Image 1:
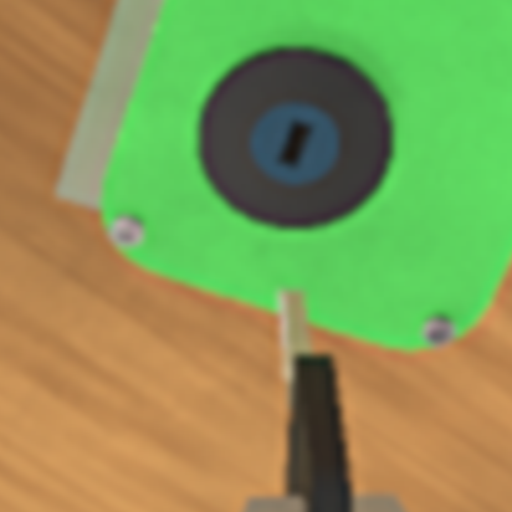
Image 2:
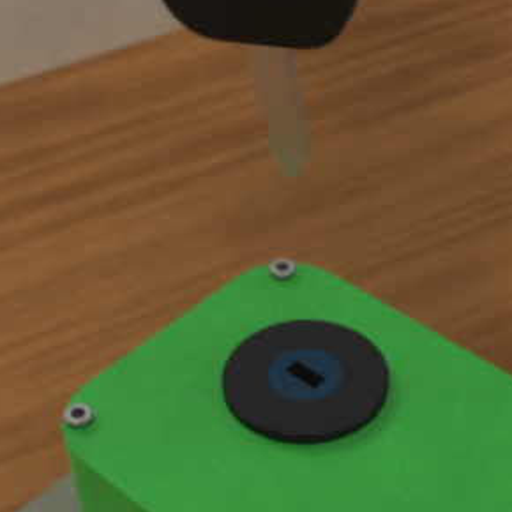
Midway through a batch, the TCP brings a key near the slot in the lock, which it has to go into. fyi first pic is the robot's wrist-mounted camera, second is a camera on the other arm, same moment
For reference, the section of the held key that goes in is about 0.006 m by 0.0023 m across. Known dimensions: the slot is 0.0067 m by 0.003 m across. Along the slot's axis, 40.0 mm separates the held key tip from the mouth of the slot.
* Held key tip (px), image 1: [290, 296]
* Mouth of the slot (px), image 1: [295, 143]
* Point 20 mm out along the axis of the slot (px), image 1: [292, 209]
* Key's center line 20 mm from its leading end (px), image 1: [303, 414]
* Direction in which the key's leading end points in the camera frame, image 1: [0.00, -0.41, 0.91]
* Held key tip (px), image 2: [293, 171]
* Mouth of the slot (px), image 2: [305, 374]
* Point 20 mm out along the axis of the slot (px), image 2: [302, 280]
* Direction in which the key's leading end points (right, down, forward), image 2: [0.21, 0.65, 0.73]
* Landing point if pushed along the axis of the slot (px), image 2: [299, 374]
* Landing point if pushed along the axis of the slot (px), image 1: [297, 149]

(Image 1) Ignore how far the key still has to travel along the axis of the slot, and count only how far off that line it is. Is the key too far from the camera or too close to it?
Too far from the camera, by 1 mm.

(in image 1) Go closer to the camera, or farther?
Closer.

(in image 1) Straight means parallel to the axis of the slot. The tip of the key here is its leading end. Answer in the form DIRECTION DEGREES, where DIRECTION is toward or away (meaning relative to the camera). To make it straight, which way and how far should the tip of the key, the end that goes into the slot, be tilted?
away 6

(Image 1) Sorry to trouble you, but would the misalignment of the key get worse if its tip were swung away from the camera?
No

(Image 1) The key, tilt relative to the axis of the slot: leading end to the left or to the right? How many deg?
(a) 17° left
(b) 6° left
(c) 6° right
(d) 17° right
b

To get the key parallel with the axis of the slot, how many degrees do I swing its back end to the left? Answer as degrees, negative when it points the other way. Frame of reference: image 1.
6

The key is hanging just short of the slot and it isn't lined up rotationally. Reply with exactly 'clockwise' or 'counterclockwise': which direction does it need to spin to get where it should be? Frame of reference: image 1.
clockwise

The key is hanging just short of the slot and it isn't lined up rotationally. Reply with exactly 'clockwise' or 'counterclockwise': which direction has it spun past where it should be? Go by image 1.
counterclockwise

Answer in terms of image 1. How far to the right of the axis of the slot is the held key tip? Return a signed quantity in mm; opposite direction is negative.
0

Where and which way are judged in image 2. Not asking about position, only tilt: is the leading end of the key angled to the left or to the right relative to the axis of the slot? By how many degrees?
8° right

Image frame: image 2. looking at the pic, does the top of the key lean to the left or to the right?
left

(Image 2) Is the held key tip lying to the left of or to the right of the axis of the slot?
Left

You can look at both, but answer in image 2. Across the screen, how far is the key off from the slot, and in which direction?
1 mm to the left
